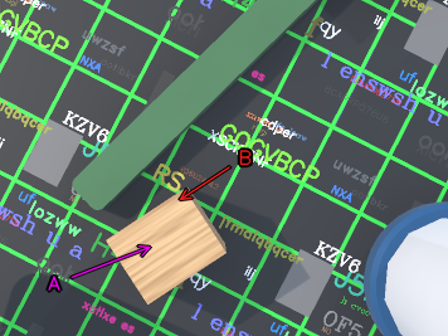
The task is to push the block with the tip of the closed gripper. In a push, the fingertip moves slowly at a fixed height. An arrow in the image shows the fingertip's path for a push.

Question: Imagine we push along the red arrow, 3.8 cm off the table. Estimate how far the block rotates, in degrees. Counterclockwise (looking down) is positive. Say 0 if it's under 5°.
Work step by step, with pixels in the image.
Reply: The push goes from (229, 167) to (180, 199).
In the image, it goes mostly left.
The center of mass is at (169, 242).
The push's line passes above the center of mass.
Pushing left, above the center of mass, turns it counterclockwise.
Answer: 25
